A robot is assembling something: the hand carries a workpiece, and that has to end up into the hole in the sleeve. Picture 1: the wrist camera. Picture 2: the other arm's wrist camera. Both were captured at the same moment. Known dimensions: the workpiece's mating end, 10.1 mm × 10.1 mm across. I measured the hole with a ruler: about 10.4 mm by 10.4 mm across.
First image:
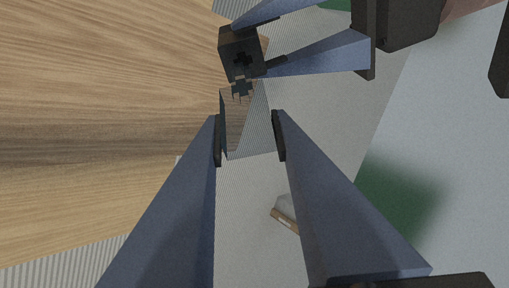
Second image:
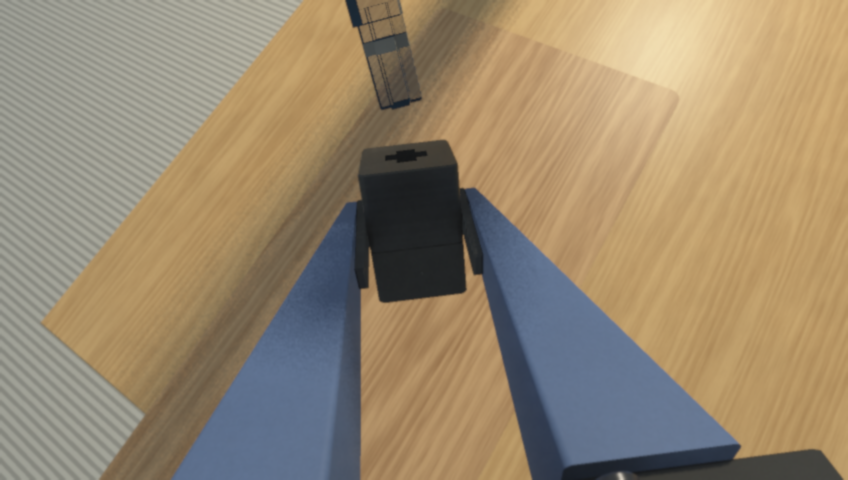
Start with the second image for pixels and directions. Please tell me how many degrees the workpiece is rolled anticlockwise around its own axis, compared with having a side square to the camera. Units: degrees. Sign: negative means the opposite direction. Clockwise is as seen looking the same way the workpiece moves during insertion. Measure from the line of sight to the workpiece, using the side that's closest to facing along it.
-4

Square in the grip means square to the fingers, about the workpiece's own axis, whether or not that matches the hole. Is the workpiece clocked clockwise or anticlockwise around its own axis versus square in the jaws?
Anticlockwise

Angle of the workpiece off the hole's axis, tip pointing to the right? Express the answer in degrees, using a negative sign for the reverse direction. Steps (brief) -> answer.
Tip at (401, 103)
20 mm back along its center line: (378, 13)
If it were straight, that would be at (390, 10)
The difference has a component of 12.6 px to the left
At about 4.56 px/mm, that's 12.6 / 4.56 = 2.8 mm
Its back end leans asin(2.8 / 20) = 8° that way, so its tip points to the right
So: +8

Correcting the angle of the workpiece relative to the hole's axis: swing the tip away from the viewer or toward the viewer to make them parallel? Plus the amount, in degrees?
0°

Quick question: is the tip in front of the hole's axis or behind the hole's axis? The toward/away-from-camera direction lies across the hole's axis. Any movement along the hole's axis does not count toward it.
Behind

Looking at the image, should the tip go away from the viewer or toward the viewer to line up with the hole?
Toward
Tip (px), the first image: (240, 70)
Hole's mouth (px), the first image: (243, 61)
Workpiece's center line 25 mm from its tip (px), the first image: (244, 100)
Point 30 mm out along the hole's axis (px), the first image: (245, 86)
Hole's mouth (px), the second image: (406, 155)
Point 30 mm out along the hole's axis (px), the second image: (390, 22)
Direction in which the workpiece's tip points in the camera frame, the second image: [0.24, 0.86, 0.45]
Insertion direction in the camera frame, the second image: [0.10, 0.89, 0.45]
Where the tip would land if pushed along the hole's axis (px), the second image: (407, 153)
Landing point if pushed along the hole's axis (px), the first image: (239, 61)
